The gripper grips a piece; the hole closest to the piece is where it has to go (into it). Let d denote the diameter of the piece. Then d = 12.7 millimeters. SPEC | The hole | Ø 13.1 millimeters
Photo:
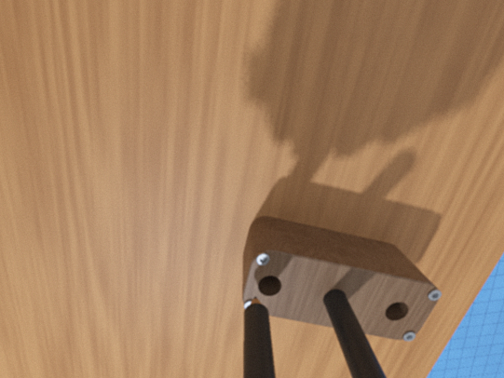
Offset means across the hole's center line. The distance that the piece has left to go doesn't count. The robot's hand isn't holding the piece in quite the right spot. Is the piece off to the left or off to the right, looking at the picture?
It's off to the left.

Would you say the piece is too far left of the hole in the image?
Yes

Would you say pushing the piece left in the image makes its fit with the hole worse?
Yes

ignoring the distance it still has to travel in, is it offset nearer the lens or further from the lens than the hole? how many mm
further from the lens, 2 mm
